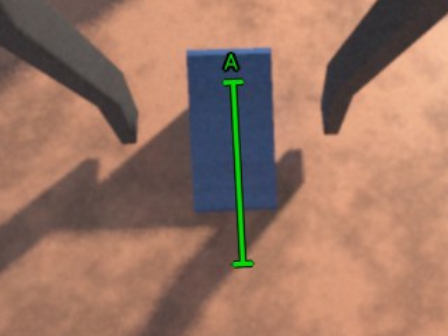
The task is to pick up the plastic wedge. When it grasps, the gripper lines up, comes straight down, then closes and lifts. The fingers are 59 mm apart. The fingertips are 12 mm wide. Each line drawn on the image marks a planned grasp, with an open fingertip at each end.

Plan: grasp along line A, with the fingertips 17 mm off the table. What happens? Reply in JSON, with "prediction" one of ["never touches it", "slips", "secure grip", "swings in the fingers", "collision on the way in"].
{"prediction": "collision on the way in"}
